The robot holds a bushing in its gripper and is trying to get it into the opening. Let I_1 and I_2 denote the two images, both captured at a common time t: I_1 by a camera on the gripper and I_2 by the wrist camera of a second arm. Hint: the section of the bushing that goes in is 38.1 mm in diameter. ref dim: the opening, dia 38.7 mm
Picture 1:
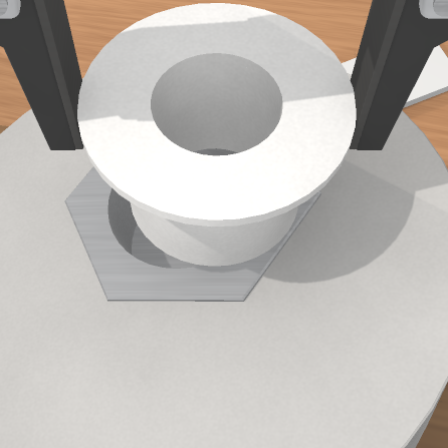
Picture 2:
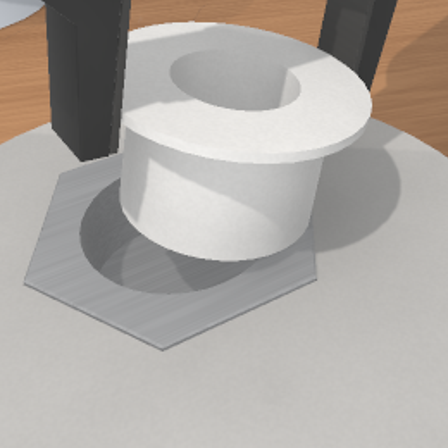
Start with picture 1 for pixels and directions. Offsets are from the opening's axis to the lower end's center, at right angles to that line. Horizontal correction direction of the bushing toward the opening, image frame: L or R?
L
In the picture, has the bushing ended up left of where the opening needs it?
No
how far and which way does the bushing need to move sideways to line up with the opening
6.3 mm left
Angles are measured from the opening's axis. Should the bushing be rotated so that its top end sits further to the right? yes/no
no
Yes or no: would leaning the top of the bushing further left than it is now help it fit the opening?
yes
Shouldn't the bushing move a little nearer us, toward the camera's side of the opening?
No
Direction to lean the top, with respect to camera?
Away from the camera.
